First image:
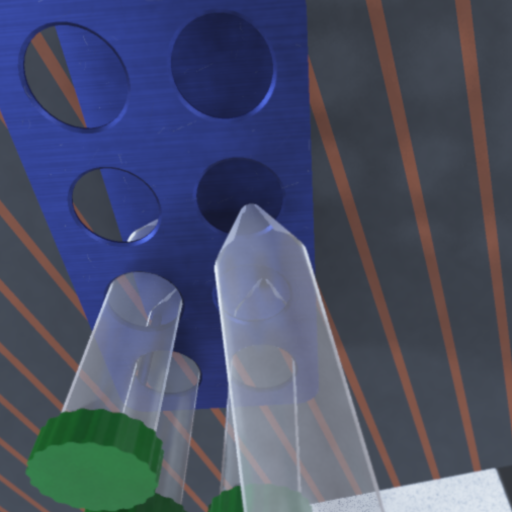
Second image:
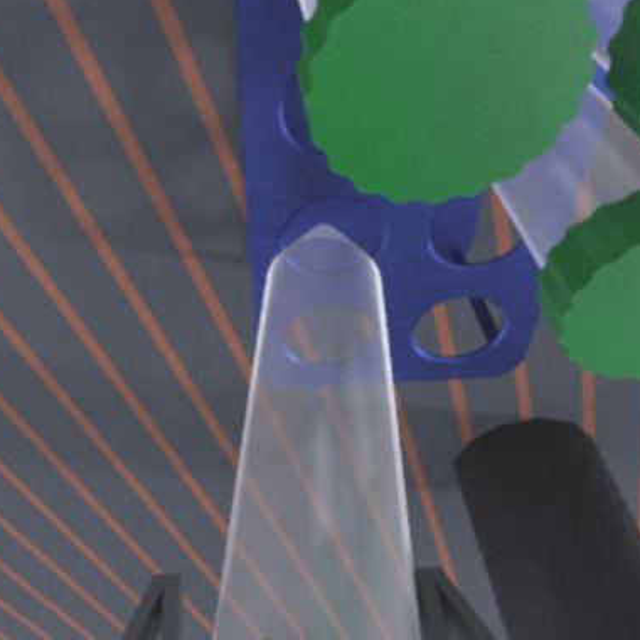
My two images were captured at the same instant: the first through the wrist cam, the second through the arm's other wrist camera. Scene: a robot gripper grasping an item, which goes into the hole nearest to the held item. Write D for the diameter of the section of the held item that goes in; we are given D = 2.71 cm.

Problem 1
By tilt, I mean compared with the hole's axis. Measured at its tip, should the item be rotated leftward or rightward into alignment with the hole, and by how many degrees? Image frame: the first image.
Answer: Rightward, 10°
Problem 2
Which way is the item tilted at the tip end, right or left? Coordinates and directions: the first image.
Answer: Left
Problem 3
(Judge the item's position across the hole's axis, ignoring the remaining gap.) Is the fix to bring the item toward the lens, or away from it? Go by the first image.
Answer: Toward the lens, 2.8 mm.
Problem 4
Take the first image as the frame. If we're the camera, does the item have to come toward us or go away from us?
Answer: toward us
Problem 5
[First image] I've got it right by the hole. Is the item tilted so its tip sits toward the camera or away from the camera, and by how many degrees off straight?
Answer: Tip toward the camera, 7°
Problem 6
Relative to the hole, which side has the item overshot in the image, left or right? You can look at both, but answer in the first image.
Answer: Right
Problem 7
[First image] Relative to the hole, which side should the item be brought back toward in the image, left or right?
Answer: Left
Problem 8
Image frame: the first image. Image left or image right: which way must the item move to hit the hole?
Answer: Image left
